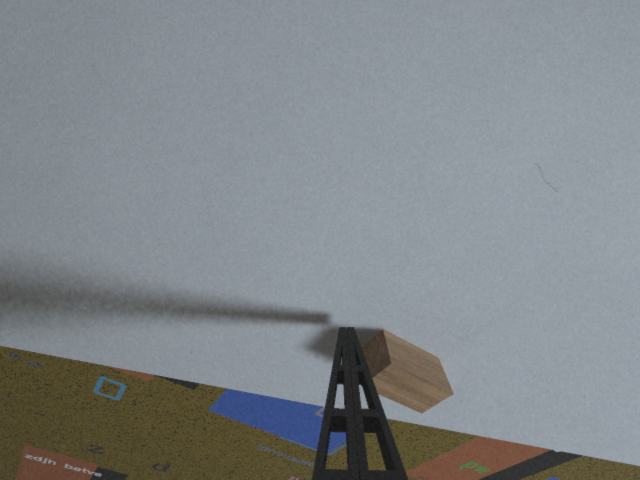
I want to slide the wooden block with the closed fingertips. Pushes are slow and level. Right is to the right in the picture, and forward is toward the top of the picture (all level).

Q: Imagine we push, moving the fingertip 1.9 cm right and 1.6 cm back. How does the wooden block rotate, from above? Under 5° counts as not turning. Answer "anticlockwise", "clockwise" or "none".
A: none

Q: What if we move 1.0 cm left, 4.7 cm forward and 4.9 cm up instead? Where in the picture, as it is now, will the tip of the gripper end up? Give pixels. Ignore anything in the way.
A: [331, 354]

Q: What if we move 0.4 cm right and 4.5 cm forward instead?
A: [359, 264]

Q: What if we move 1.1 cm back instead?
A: [345, 345]
